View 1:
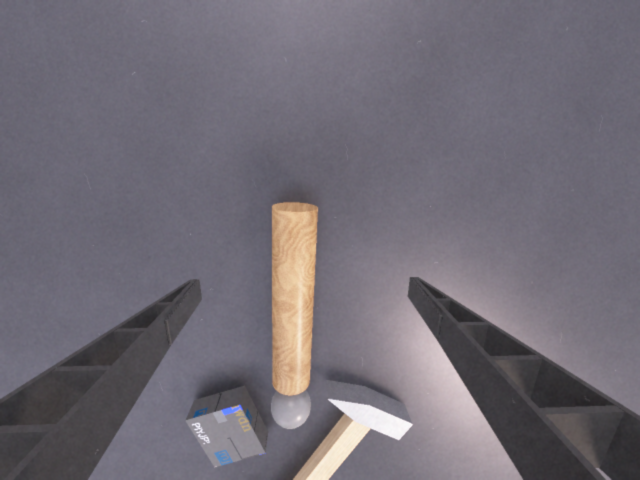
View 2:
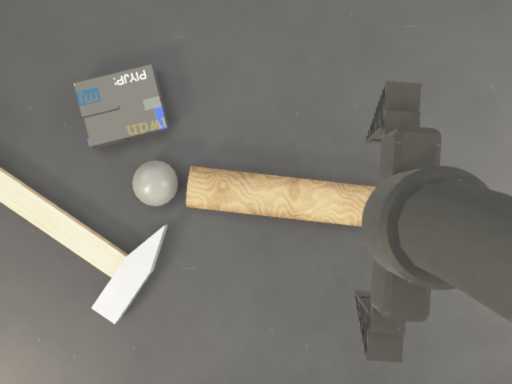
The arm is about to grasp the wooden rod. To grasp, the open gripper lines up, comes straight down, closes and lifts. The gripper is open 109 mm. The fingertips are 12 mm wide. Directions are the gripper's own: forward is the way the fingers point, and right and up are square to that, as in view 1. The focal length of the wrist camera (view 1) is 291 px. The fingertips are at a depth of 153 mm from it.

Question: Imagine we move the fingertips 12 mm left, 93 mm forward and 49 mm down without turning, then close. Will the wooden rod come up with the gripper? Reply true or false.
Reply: true

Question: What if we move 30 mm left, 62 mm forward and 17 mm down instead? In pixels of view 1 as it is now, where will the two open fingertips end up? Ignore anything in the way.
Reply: (191, 269) and (339, 268)

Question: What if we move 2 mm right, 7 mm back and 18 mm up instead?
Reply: (195, 261) and (420, 260)

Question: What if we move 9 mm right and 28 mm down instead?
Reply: (223, 334) and (418, 330)

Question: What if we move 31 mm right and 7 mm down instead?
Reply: (261, 300) and (461, 297)

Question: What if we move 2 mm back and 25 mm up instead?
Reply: (193, 244) and (415, 243)

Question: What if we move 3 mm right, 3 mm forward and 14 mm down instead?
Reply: (210, 309) and (409, 306)

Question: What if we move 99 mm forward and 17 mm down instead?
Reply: (242, 253) and (368, 252)

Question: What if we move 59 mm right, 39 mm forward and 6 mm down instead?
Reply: (313, 267) and (474, 266)
